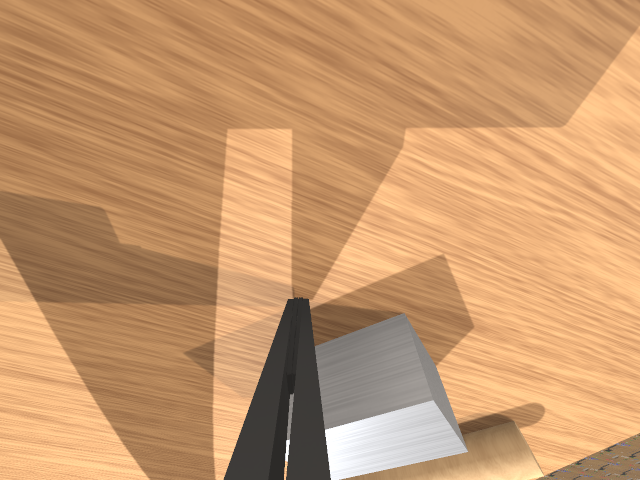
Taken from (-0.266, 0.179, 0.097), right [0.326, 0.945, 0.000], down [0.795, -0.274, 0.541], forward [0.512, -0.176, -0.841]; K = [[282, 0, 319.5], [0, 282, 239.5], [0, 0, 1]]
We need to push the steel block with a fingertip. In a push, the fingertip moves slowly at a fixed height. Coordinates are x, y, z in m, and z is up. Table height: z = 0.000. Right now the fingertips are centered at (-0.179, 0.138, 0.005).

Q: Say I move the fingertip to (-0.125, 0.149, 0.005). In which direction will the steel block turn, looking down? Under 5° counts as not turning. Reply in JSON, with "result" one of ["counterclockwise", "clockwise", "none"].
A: {"result": "none"}

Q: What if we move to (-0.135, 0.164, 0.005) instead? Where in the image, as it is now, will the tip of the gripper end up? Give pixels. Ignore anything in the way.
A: (375, 352)

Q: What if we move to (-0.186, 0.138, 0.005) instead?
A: (293, 295)

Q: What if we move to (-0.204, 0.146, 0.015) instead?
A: (290, 276)

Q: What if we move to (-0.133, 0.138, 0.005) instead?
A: (329, 363)
